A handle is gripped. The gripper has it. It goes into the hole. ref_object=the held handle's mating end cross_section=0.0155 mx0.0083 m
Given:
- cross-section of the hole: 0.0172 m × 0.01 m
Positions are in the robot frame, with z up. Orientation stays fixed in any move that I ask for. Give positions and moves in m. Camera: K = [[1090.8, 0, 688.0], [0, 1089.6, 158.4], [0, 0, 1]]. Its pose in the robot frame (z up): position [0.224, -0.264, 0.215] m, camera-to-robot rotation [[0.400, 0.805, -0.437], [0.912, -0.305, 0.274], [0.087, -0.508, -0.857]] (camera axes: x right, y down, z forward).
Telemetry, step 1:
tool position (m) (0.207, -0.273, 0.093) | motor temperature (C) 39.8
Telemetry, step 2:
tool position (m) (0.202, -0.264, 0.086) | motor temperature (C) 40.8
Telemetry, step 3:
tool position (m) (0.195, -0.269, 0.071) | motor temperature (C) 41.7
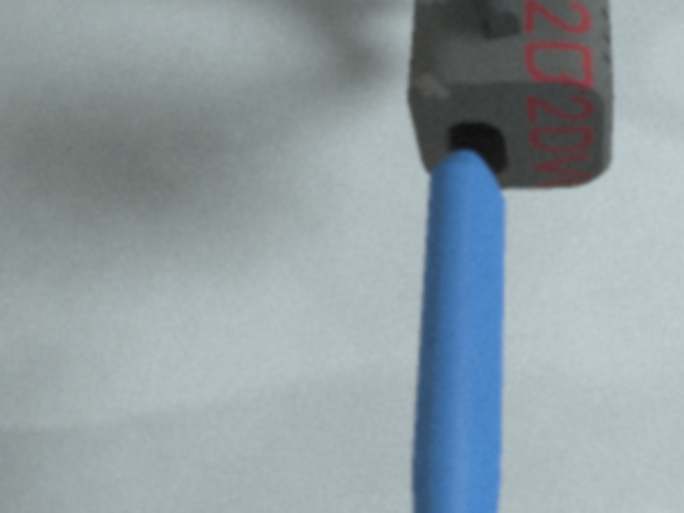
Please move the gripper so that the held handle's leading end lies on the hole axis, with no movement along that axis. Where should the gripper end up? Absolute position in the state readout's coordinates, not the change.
(0.195, -0.269, 0.061)

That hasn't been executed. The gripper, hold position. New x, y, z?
(0.195, -0.269, 0.071)
